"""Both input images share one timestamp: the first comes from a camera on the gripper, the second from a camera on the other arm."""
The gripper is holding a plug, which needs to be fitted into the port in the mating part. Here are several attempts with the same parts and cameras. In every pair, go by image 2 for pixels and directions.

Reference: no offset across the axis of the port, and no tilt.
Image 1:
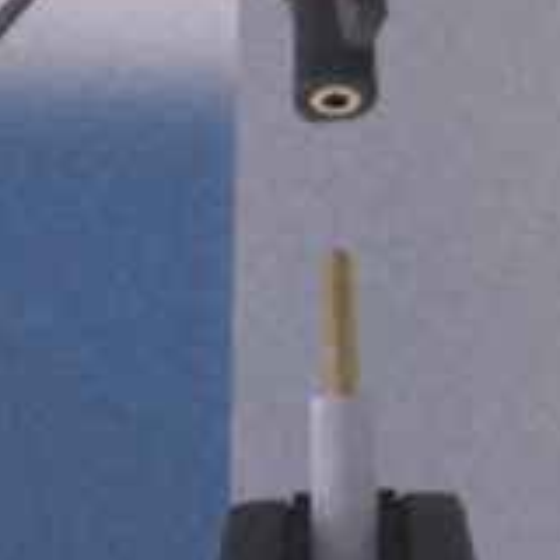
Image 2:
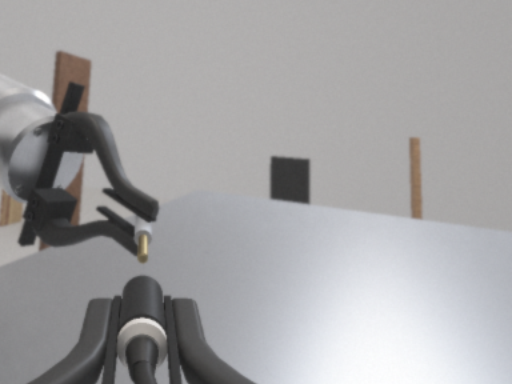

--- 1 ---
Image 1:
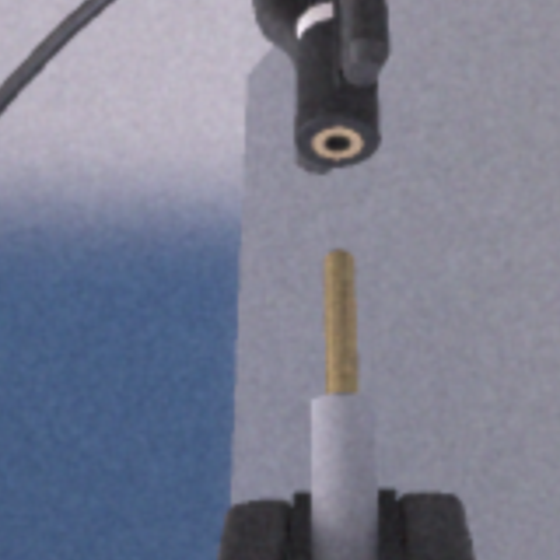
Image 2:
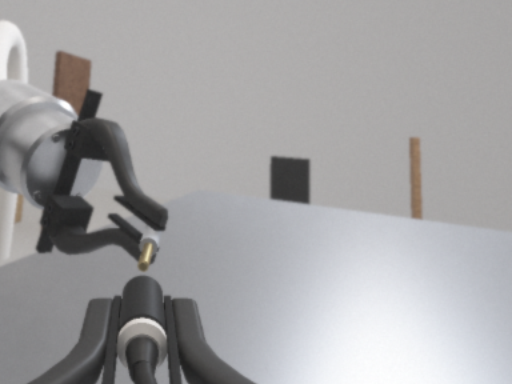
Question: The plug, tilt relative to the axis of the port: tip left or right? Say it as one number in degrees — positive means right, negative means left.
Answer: -7
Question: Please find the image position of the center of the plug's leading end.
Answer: [142, 266]

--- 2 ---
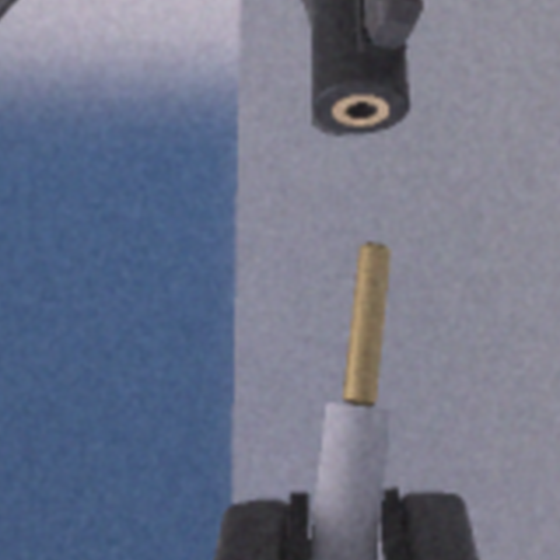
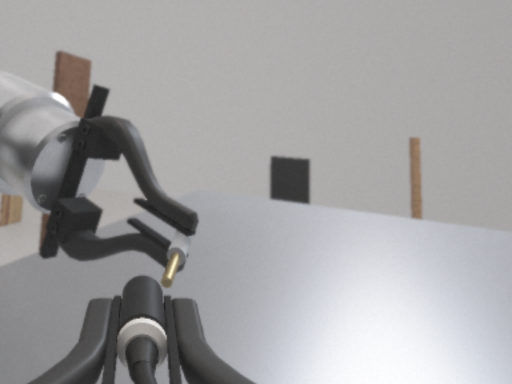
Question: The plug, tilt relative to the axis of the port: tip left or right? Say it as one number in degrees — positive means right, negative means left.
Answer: -16
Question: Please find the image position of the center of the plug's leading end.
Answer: [166, 283]

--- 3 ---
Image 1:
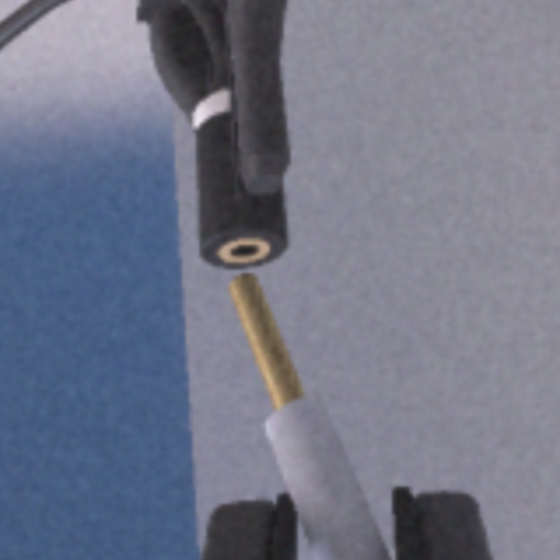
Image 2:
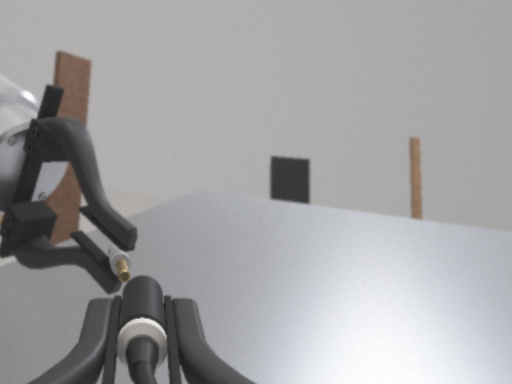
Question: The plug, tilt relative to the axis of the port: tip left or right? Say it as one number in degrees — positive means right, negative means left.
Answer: 7
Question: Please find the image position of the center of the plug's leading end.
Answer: [124, 276]
